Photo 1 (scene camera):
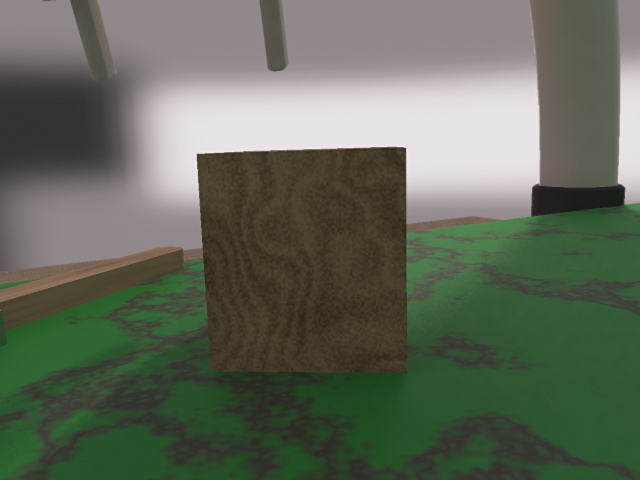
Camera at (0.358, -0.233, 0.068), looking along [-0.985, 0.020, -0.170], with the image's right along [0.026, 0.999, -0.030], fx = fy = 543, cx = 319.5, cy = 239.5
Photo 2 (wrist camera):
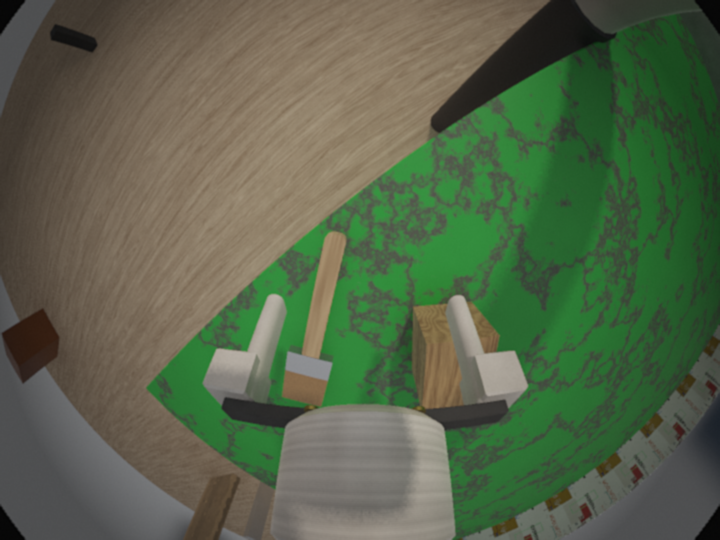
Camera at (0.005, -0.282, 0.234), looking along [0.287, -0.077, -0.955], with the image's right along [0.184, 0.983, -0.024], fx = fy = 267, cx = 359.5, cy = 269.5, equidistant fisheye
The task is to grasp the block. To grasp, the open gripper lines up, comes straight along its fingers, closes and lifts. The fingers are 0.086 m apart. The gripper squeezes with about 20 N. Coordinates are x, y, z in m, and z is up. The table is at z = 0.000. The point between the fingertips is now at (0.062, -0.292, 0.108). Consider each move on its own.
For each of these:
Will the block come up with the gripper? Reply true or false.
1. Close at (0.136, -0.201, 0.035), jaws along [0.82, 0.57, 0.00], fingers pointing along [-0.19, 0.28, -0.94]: false
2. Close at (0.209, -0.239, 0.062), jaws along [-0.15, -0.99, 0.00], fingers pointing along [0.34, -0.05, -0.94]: false
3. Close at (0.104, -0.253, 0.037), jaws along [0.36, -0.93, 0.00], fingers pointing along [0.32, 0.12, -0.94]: false
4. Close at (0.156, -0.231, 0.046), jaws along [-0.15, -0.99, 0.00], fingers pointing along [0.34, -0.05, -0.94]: true
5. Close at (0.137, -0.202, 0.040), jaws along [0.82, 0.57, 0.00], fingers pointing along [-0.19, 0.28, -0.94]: false
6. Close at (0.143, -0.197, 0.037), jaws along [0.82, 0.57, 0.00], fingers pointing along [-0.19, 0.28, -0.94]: false
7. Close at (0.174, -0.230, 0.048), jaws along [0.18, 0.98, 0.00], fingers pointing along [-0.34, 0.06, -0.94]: true
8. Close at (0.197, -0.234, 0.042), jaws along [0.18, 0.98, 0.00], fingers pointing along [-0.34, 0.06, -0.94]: true
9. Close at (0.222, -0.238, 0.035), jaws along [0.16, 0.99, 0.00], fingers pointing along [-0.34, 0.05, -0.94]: false
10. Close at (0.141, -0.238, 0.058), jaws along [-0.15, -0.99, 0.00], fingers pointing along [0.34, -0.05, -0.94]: true
